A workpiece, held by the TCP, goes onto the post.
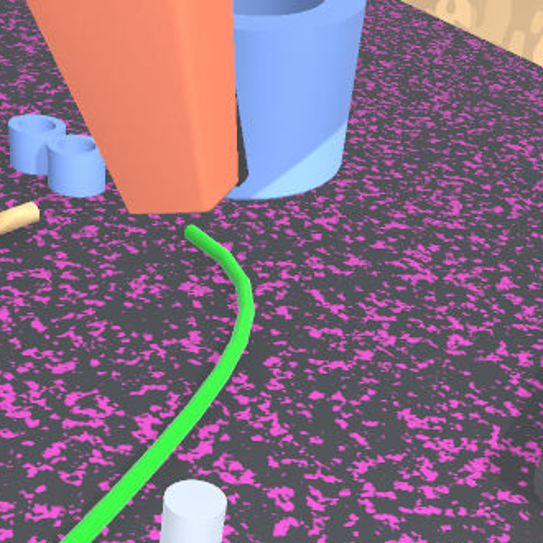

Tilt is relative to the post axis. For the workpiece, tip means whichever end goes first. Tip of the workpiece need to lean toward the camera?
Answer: Yes
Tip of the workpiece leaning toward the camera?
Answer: No
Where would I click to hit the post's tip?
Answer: [195, 499]
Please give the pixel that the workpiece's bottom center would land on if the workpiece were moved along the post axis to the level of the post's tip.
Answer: [198, 484]
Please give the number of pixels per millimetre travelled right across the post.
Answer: 7.1
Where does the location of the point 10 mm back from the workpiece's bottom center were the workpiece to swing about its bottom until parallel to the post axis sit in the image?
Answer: [251, 47]
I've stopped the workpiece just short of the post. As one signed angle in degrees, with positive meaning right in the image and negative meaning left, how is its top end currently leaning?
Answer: -3°
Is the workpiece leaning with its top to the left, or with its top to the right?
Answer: Top to the left
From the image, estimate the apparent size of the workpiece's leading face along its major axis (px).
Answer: 205
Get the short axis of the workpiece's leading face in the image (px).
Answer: 89
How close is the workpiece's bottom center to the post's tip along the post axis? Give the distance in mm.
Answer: 45 mm
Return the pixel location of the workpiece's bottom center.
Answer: [238, 153]
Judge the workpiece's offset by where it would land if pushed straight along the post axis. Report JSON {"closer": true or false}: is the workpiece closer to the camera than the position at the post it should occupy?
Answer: {"closer": false}
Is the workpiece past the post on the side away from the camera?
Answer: Yes
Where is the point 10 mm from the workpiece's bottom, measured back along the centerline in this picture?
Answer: [245, 49]
